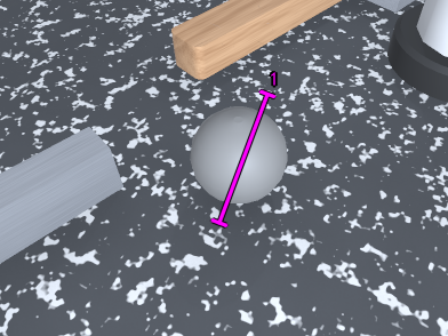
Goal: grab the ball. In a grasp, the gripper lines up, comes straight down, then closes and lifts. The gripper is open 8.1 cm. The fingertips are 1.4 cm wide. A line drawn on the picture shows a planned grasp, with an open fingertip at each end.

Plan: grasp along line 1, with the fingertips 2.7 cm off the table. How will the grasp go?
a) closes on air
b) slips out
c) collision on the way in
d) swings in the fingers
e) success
e
